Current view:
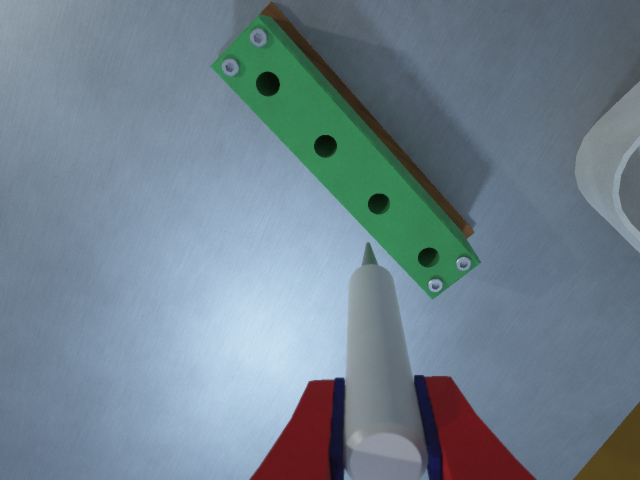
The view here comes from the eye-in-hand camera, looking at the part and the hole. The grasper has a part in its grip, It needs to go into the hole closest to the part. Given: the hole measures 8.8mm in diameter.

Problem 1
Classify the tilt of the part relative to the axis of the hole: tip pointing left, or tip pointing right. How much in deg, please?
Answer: 1 degree right
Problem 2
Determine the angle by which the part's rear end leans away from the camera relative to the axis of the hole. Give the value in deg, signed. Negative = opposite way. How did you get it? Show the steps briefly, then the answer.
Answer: Tip at (368, 244)
50 mm back along its center line: (372, 305)
If it were straight, that would be at (378, 321)
The difference has a component of 17.1 px toward the camera
At about 3.8 px/mm, that's 17.1 / 3.8 = 4.5 mm
Its rear end leans asin(4.5 / 50) = 5° that way, so its tip points away from the camera
So: -5
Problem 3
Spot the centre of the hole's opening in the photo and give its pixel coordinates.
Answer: (378, 204)
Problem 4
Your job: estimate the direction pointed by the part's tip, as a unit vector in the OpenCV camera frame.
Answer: [0.06, -0.29, 0.96]
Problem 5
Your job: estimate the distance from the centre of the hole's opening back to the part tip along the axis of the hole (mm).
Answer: 43.0
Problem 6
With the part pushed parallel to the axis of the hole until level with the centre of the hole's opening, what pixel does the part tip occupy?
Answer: (362, 204)
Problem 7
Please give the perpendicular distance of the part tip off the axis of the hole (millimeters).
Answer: 6.4
